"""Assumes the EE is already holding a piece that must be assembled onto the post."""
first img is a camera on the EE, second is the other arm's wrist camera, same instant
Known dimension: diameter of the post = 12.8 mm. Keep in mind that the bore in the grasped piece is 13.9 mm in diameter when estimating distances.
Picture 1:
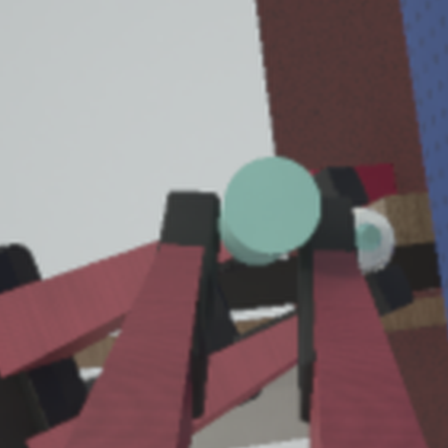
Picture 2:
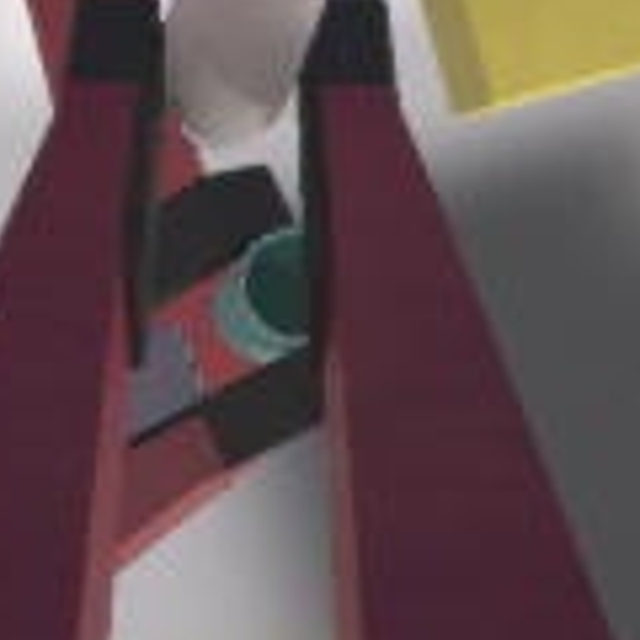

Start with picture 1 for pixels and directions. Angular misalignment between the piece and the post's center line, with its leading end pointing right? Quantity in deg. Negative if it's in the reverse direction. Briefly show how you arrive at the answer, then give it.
Leading end at (256, 226)
30 mm back along its center line: (267, 211)
If it were straight, that would be at (255, 211)
The difference has a component of 11.9 px right
At about 5.76 px/mm, that's 11.9 / 5.76 = 2.1 mm
Its tail end leans asin(2.1 / 30) = 4° that way, so its leading end points left
Answer: -4
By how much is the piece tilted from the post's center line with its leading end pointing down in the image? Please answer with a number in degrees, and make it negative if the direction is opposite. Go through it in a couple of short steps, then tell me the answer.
Leading end at (256, 226)
30 mm back along its center line: (267, 211)
If it were straight, that would be at (255, 211)
The difference has a component of 0.1 px down in the image
At about 5.74 px/mm, that's 0.1 / 5.74 = 0.0 mm
Its tail end leans asin(0.0 / 30) = 0° that way
Answer: 0
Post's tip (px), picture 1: (372, 234)
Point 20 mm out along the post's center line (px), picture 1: (386, 225)
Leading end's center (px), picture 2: (297, 284)
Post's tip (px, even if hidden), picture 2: (217, 126)
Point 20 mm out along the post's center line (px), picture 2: (209, 162)
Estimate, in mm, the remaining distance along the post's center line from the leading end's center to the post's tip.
Hard to tell from this far: about 0 to 15 mm. A closer look would settle it.
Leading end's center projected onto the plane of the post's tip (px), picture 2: (297, 284)
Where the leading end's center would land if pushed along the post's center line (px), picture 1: (256, 227)
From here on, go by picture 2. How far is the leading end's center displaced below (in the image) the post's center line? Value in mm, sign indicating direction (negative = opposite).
21.7
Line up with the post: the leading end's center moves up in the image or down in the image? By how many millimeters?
21.7 mm up
